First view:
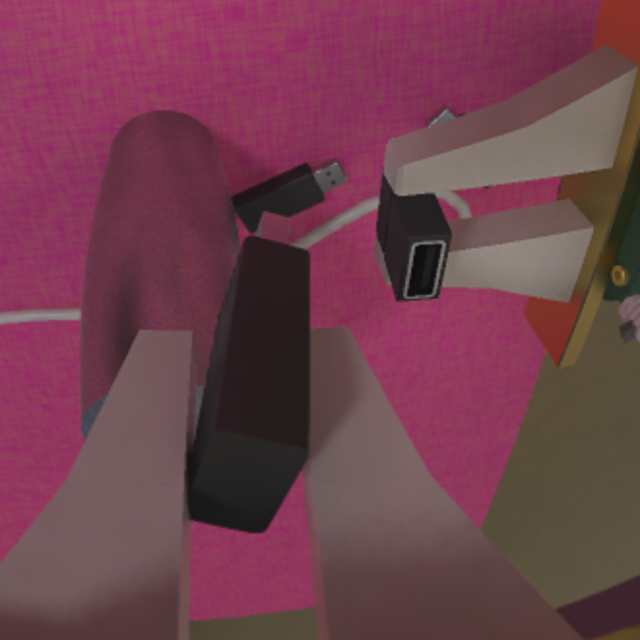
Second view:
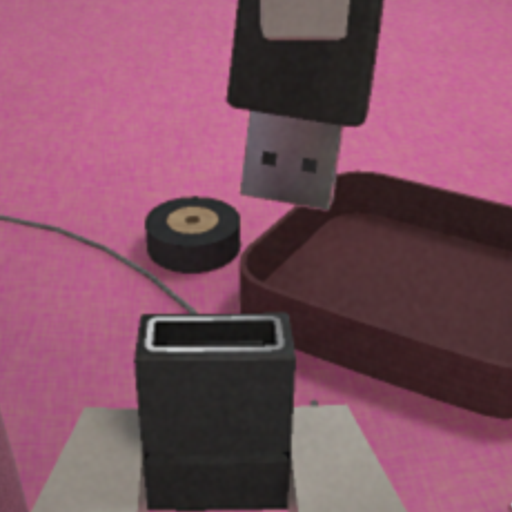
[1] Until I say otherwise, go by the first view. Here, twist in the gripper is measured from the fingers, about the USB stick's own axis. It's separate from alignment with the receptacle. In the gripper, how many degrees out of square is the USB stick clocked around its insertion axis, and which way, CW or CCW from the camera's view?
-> 16° CW
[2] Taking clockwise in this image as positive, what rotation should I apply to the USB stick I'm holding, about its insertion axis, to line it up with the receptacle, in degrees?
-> -16°
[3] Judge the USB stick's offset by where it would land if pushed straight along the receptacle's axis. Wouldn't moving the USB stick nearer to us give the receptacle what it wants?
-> No
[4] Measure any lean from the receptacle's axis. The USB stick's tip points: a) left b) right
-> b
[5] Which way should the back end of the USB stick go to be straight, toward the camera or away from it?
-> Away from the camera, by 8°.
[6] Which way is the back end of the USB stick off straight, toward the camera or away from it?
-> Toward the camera, by 8°.
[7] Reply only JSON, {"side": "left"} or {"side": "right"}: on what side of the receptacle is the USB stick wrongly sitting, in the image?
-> {"side": "left"}
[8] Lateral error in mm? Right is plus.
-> -25.0 mm
